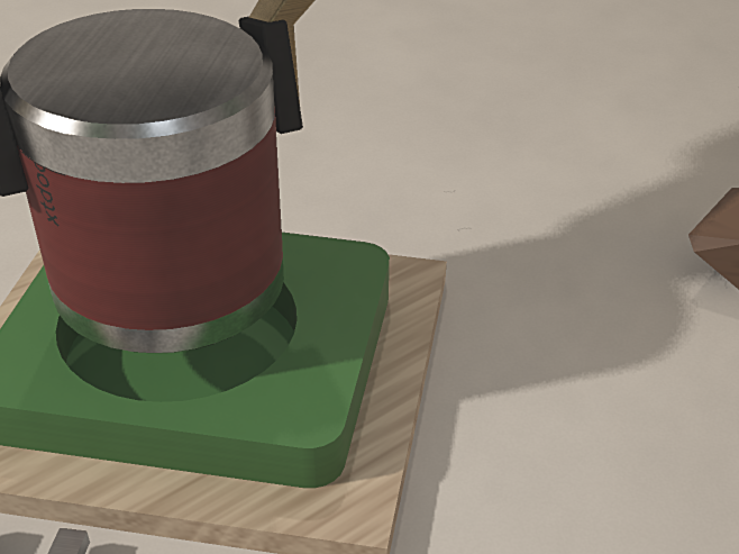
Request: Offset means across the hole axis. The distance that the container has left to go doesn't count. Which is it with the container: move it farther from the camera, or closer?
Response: Move it closer to the camera, 1.8 mm.
